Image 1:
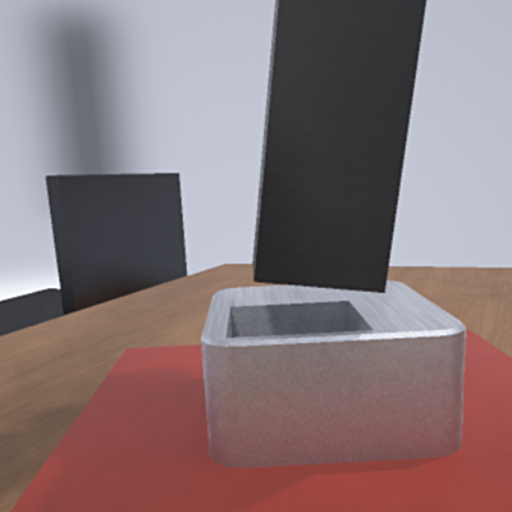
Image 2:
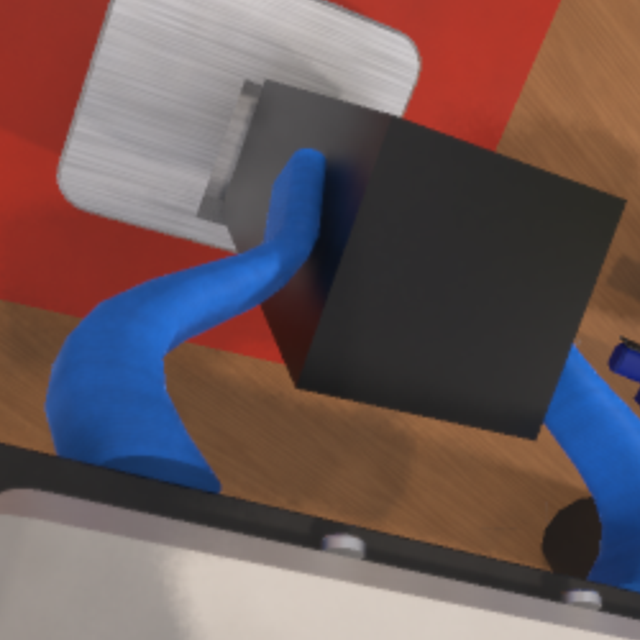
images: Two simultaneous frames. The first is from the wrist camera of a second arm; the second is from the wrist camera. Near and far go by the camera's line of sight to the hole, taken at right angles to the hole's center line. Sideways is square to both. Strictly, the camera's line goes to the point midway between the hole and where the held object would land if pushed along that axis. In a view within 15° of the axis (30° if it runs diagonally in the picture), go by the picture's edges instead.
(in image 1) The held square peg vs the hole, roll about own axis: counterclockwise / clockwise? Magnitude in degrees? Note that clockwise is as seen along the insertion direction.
0°
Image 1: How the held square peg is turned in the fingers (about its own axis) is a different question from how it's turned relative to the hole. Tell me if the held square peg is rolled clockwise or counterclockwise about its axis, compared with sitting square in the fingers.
Counterclockwise
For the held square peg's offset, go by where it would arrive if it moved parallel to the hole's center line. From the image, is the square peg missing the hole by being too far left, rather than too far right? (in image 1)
No
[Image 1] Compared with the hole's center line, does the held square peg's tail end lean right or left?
Right
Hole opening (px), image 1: [294, 317]
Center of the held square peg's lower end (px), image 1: [312, 277]
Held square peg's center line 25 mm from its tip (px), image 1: [320, 204]
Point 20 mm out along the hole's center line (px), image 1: [292, 261]
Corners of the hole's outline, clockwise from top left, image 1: [230, 306], [348, 300], [373, 330], [226, 338]
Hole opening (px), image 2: [290, 172]
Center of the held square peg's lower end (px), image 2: [308, 166]
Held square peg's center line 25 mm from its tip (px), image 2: [326, 180]
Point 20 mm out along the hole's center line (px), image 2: [299, 191]
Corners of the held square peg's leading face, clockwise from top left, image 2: [265, 78], [392, 124], [348, 248], [220, 211]
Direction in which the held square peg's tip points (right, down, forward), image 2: [-0.30, -0.17, 0.94]
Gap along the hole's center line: 14.2 mm
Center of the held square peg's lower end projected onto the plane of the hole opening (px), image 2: [301, 154]
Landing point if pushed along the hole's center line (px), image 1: [313, 317]
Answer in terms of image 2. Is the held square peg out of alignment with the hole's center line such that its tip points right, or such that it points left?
Left
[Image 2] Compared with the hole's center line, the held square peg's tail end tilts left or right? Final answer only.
Right
